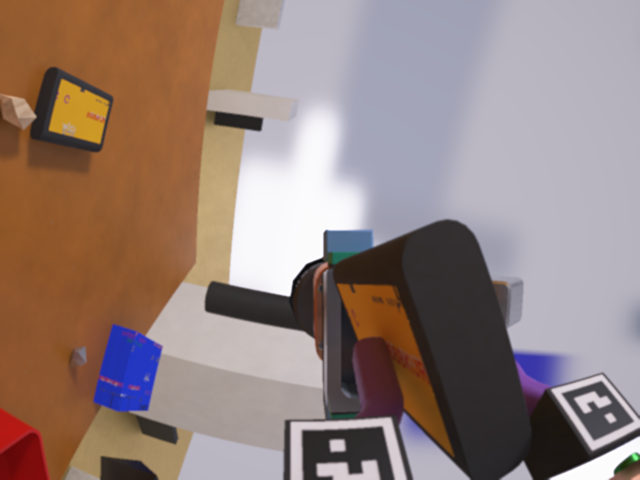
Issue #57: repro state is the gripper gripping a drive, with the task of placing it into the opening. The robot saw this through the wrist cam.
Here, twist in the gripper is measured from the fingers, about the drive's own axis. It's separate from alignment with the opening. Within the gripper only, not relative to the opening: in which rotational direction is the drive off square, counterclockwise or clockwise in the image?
Counterclockwise

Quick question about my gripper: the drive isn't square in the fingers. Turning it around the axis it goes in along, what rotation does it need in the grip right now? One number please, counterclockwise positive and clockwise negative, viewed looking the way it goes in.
-21°

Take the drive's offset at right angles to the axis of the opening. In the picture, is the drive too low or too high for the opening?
It's too high in the picture.

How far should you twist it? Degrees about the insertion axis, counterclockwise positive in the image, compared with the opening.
-21

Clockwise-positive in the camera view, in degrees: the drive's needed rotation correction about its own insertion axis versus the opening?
21°

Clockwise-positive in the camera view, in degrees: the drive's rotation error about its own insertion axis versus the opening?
-21°

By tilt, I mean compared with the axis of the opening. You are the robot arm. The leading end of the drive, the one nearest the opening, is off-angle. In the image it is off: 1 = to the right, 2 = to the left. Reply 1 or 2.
2

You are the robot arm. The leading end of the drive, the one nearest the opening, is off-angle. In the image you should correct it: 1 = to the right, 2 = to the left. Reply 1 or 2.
1

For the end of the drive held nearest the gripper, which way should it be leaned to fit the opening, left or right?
left

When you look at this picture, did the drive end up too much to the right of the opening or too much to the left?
right

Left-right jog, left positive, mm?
1.0 mm
